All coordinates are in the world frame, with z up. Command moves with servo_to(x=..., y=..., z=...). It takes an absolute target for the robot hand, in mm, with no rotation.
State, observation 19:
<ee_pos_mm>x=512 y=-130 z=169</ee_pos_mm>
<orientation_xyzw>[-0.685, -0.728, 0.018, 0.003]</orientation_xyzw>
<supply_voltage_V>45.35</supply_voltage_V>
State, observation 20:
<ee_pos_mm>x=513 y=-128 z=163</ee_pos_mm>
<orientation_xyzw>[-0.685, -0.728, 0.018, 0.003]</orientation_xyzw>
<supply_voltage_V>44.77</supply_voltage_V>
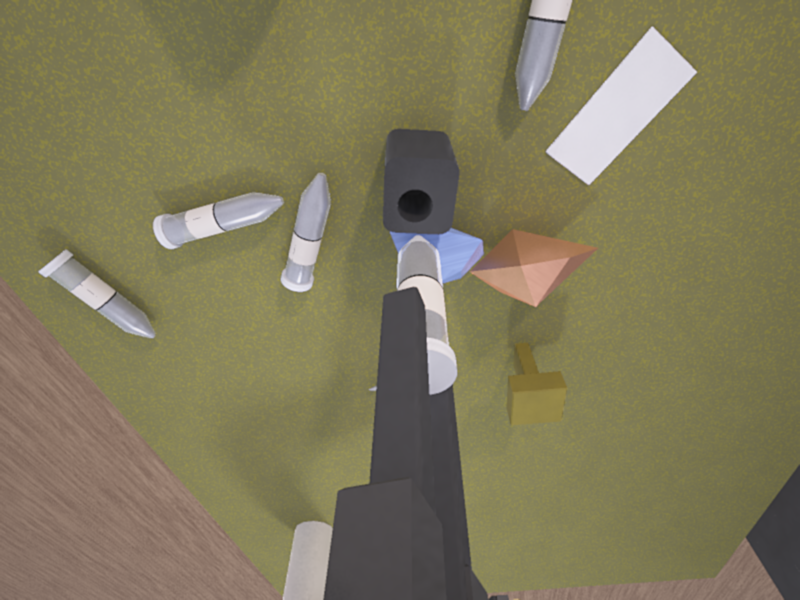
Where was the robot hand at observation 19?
x=512 y=-130 z=169
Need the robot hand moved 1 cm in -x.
servo_to(x=503, y=-128, z=163)
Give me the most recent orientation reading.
[-0.685, -0.728, 0.018, 0.003]
